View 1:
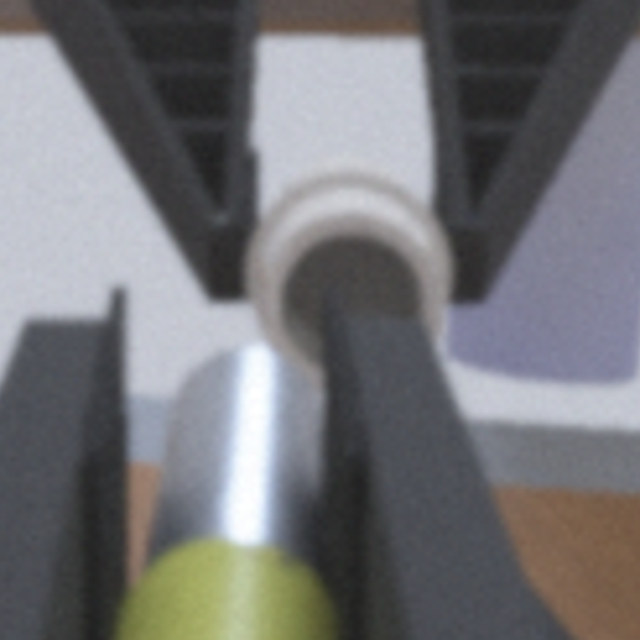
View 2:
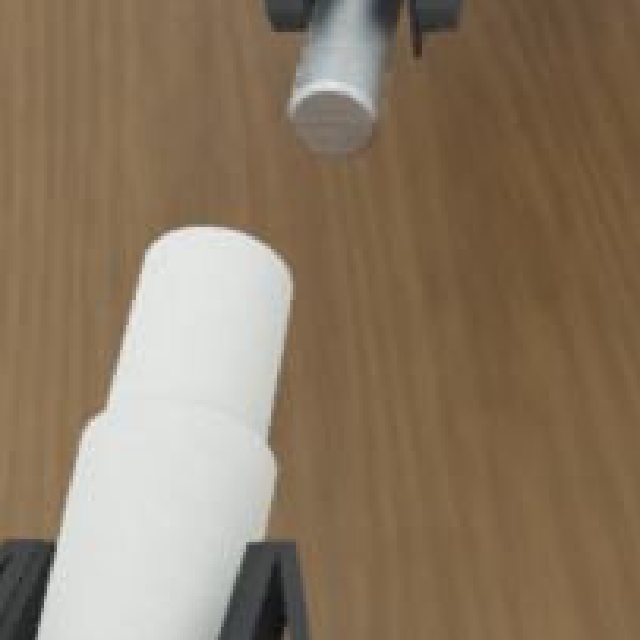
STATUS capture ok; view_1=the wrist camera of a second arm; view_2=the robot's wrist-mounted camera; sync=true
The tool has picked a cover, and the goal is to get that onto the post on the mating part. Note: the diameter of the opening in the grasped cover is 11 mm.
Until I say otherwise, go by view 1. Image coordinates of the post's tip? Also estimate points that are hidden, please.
(246,419)
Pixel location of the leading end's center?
(351,304)
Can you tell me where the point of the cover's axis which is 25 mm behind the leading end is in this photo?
(347,270)
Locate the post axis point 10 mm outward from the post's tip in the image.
(249,381)
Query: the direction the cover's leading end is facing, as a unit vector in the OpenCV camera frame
[-0.02, 0.09, -1.00]
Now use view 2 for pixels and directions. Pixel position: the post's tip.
(332,123)
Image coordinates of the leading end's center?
(219,276)
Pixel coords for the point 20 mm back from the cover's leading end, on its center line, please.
(184,439)
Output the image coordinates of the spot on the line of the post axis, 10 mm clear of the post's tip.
(320,178)
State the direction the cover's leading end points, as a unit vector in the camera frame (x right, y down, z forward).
[0.01, -0.80, 0.60]
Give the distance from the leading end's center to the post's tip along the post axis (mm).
27.8
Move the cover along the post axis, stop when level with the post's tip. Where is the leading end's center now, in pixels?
(264,113)
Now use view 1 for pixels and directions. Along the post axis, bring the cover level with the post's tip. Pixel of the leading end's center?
(357,402)
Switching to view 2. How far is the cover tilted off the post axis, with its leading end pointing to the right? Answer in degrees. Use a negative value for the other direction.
-2
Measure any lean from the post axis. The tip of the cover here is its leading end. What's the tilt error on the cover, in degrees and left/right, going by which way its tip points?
2° left
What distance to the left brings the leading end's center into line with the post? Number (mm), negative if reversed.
-7.4
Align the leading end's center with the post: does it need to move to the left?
No
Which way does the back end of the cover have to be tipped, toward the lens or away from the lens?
Toward the lens
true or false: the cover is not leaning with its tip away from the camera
true
